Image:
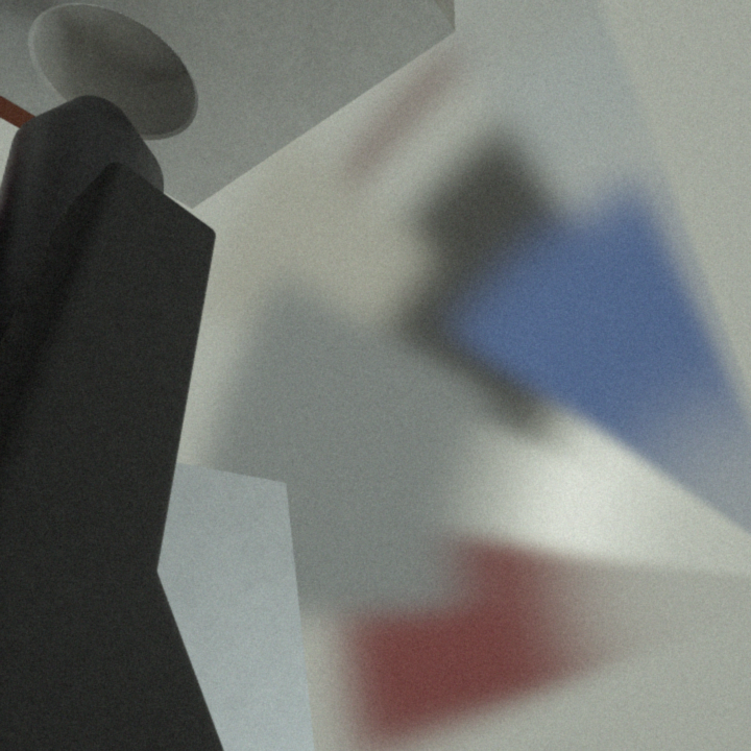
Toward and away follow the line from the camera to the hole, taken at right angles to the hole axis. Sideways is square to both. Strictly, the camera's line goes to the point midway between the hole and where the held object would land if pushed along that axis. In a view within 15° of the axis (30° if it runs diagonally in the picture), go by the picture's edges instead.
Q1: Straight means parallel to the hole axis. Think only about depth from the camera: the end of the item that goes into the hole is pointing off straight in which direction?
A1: Away from the camera
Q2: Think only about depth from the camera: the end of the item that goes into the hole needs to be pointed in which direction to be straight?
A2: Toward the camera
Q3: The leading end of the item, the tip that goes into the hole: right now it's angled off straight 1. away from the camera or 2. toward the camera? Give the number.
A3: 1
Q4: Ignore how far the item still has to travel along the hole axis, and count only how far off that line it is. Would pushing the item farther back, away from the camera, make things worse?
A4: No
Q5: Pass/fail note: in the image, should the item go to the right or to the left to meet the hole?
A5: To the right
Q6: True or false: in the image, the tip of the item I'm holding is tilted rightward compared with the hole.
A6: False
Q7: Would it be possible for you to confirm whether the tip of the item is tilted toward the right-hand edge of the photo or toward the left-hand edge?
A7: It is tilted toward the left-hand edge.
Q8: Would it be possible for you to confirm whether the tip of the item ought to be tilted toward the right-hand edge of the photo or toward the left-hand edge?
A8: It ought to be tilted toward the right-hand edge.
